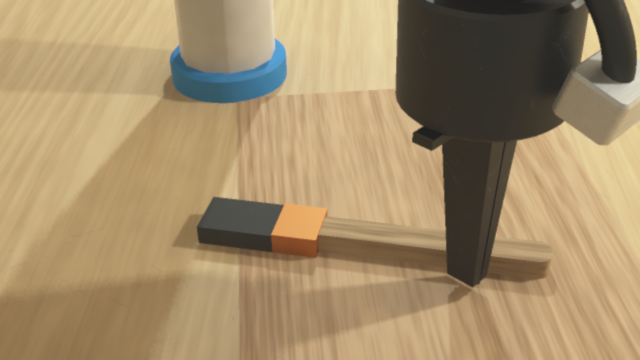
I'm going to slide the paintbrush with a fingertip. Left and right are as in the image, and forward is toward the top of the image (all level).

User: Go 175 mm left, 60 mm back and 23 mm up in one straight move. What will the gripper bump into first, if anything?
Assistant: Nothing
